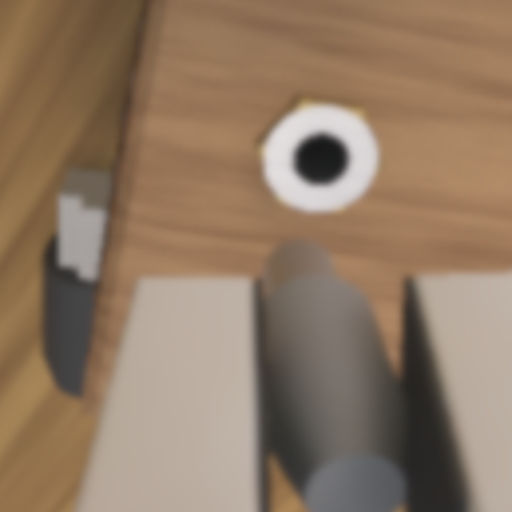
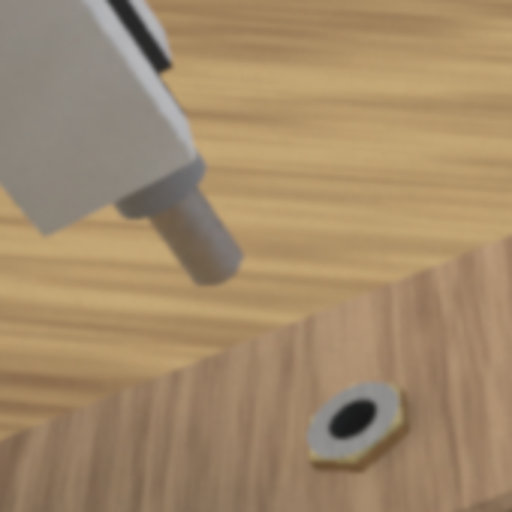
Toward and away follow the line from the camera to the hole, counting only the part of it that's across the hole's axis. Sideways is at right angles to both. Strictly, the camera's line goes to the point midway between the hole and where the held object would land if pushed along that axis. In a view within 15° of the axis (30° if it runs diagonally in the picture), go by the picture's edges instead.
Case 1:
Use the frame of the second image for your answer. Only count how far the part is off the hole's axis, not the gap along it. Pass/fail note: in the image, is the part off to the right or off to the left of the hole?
Off to the left
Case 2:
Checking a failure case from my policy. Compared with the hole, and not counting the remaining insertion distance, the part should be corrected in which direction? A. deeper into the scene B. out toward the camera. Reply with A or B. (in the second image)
A
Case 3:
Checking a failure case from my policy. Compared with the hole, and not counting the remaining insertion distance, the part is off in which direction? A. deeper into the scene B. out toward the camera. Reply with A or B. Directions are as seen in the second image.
B
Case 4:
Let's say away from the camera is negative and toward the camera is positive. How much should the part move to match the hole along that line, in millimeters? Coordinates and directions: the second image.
-3.9 mm
